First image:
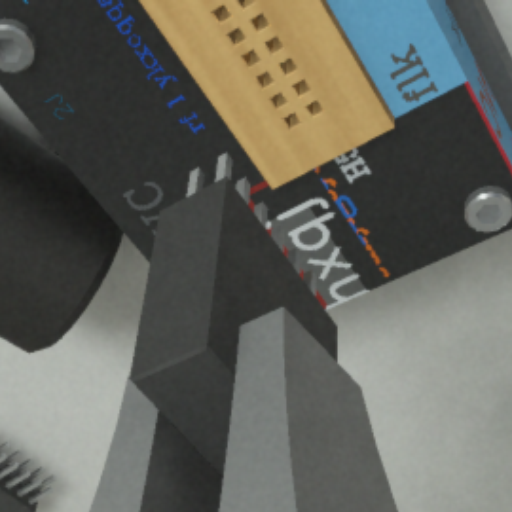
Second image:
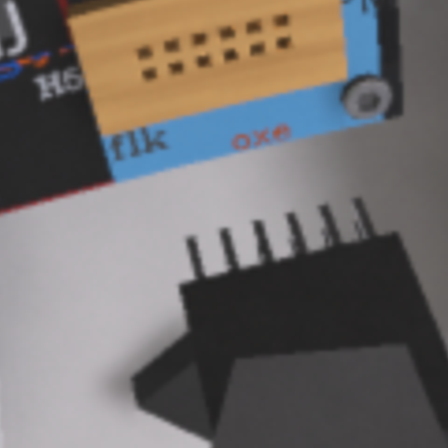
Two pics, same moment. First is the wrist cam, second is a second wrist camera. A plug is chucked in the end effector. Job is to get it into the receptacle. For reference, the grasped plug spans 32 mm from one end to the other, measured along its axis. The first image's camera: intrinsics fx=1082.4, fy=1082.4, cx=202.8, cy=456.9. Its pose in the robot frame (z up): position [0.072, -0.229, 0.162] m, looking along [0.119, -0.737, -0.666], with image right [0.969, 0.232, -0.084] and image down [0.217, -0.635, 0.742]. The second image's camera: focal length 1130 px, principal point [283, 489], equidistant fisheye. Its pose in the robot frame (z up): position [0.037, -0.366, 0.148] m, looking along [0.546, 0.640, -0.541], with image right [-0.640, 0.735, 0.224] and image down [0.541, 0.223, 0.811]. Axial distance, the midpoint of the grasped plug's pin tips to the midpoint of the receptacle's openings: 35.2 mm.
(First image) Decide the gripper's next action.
It's lined up and straight, so push it straight in.
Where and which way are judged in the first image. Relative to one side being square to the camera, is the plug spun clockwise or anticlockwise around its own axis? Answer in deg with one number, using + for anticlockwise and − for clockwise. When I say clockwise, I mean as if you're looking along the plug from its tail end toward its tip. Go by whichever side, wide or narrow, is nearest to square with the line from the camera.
+36
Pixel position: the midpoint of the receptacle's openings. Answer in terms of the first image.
[269, 63]
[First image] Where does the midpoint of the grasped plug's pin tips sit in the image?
[255, 225]
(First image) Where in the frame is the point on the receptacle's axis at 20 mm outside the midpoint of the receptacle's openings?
[262, 148]
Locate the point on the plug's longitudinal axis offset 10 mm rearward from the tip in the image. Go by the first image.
[251, 284]
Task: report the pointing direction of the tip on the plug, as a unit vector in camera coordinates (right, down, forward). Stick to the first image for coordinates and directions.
[0.08, -0.74, 0.66]
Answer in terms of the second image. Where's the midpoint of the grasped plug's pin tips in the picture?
[275, 231]
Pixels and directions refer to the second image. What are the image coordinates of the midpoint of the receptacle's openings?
[214, 48]
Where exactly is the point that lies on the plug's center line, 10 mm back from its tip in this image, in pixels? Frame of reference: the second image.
[297, 299]
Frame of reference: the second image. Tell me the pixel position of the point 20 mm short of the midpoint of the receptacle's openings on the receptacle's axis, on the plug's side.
[246, 142]
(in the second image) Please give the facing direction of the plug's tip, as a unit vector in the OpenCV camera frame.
[-0.22, -0.81, 0.54]
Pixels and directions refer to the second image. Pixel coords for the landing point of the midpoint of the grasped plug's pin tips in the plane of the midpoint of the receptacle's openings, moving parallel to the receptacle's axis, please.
[214, 48]
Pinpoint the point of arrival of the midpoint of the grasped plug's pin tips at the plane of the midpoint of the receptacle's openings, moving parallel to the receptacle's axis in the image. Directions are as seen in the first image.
[269, 64]
